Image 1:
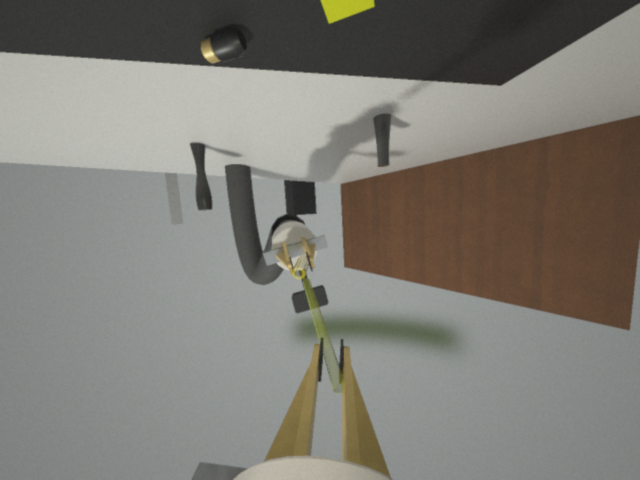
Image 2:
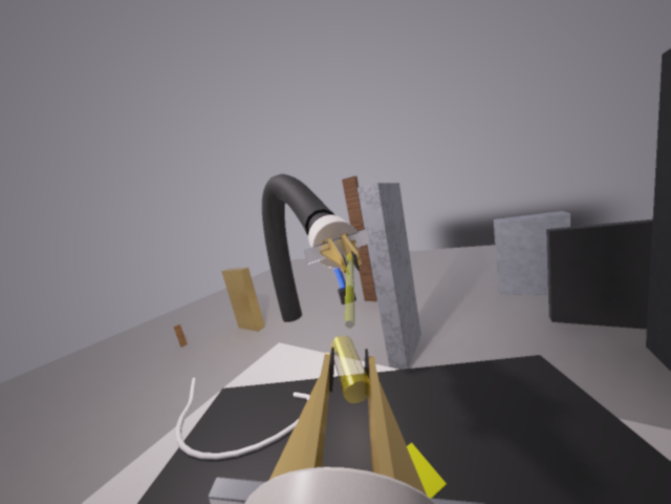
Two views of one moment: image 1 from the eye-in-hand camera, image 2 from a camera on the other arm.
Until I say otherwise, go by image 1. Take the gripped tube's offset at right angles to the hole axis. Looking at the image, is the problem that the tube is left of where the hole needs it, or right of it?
It's right of it.

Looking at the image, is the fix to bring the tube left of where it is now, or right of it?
The fix is to bring it left.

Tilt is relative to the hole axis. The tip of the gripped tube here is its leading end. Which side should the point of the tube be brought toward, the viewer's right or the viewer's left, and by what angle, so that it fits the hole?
The viewer's right, 17°
